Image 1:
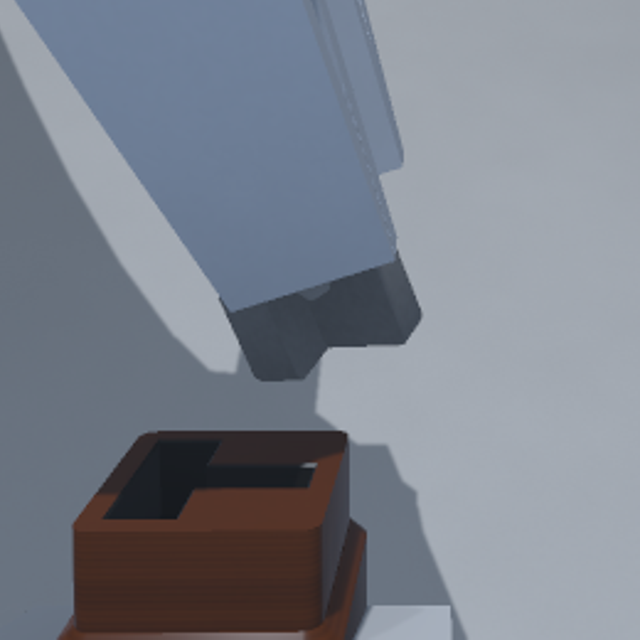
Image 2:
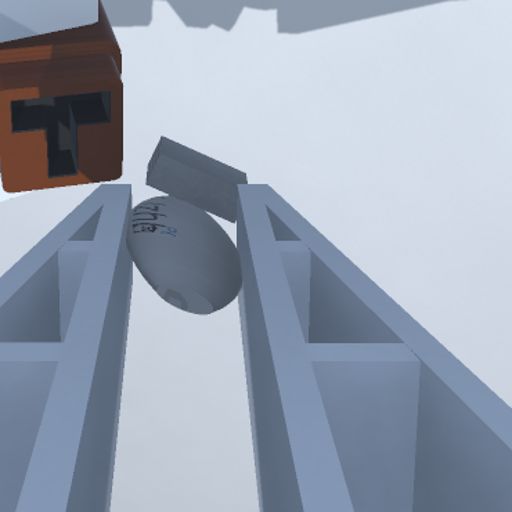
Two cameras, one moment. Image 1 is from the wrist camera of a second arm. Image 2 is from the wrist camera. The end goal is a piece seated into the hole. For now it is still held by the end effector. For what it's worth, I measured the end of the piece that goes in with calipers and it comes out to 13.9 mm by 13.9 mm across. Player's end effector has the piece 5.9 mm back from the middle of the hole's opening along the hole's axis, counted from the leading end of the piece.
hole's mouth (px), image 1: (222, 476)
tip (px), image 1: (354, 334)
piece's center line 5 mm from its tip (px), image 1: (335, 291)
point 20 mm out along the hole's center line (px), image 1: (219, 231)
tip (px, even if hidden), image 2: (184, 192)
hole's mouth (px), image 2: (62, 137)
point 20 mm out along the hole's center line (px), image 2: (84, 222)
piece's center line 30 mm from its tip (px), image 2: (184, 278)
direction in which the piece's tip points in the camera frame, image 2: [0.00, -0.21, 0.98]
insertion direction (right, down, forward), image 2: [-0.25, -0.49, 0.84]
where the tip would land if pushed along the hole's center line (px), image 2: (174, 169)
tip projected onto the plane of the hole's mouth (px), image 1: (354, 395)
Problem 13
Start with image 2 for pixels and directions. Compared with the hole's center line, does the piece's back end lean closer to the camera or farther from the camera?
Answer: closer
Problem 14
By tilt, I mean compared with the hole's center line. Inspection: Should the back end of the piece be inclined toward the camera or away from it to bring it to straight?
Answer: The back end should be inclined 22° away from the camera.
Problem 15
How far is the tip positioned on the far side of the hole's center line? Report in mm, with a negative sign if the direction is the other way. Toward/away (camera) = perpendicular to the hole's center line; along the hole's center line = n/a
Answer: +12.9
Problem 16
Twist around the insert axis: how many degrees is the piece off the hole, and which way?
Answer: 25°, clockwise
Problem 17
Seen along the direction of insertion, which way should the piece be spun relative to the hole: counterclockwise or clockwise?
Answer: It should be spun counterclockwise.
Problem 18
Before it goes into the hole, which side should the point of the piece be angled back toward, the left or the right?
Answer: It should be angled back toward the left.
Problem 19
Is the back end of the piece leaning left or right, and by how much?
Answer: Left, 9°
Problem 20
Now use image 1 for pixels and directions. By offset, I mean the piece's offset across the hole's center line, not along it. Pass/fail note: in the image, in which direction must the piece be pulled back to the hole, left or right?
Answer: Left
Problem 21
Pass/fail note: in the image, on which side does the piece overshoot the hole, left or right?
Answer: Right
